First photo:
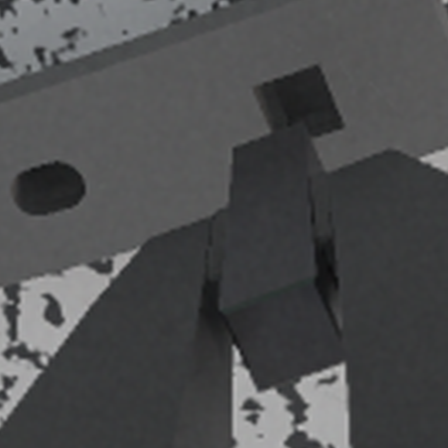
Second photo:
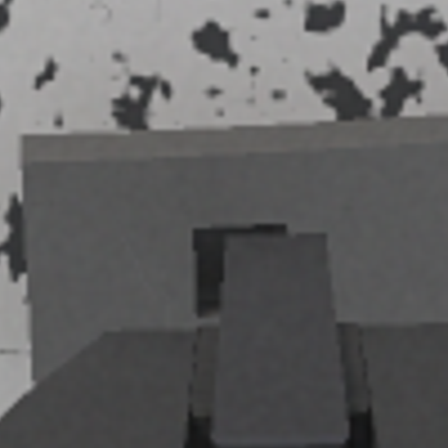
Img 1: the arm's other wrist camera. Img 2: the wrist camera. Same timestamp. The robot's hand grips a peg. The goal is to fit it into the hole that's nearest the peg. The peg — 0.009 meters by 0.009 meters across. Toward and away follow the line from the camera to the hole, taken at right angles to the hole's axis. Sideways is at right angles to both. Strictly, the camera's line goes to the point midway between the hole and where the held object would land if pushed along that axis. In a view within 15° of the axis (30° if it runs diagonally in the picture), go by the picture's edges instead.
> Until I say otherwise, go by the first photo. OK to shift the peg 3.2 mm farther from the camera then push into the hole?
No. That move goes the wrong way. Tilt the peg's back end 6° left and 5° farther from the camera, pivoting on its tip. Shift the peg 3.2 mm closer to the camera. Then push it straight in.
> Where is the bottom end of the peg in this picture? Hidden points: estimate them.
(282, 166)
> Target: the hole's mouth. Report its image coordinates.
(298, 107)
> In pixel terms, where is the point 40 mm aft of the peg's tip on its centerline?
(286, 299)
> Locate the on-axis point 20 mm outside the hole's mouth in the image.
(281, 165)
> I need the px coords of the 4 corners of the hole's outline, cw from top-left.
(251, 87), (318, 63), (345, 127), (278, 150)
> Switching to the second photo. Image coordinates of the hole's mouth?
(241, 270)
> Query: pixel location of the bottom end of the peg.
(277, 279)
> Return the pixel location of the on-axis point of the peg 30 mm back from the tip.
(279, 400)
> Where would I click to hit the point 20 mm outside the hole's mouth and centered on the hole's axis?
(269, 334)
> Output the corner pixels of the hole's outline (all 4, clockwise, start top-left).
(192, 228), (287, 223), (289, 312), (196, 317)
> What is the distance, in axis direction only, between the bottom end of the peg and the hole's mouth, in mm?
12.4 mm
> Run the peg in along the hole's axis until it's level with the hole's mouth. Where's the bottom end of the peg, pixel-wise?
(259, 243)
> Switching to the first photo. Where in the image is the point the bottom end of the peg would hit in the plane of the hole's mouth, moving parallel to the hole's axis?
(293, 130)
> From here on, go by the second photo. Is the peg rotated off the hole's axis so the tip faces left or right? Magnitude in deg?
Right, 7°
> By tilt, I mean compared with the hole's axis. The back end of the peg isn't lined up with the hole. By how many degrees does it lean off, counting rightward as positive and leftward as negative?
-7°
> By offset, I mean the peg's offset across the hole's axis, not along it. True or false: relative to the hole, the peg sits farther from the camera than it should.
False
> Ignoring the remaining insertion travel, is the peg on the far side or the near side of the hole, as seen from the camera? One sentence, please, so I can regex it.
It is on the near side.
